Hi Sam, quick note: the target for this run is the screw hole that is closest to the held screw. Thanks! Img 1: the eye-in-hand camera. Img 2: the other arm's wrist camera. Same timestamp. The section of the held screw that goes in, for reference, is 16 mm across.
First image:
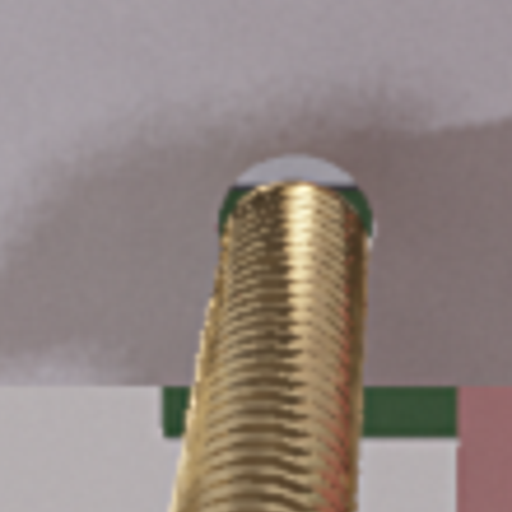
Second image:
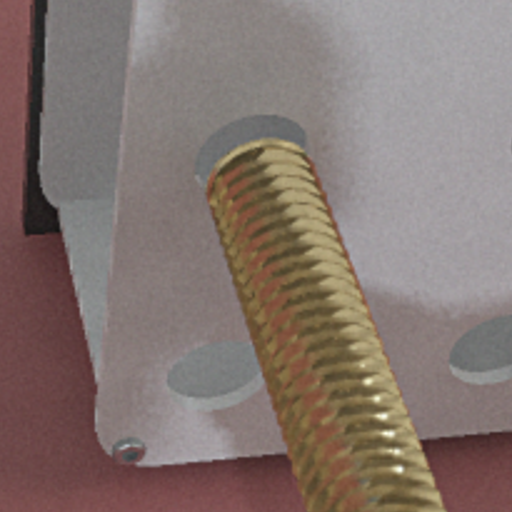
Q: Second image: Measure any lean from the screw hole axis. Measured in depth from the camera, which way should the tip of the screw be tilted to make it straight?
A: Toward the camera
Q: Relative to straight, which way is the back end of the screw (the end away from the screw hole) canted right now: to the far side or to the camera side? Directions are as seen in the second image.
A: Camera side
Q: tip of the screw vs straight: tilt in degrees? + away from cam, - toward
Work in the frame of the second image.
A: +2.8°
